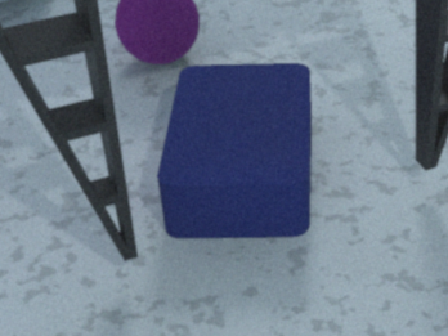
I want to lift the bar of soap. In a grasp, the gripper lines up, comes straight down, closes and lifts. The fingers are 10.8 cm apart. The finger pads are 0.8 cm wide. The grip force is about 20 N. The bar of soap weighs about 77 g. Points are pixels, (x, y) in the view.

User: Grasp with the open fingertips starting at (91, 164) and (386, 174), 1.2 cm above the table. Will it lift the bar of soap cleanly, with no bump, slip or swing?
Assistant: Yes.
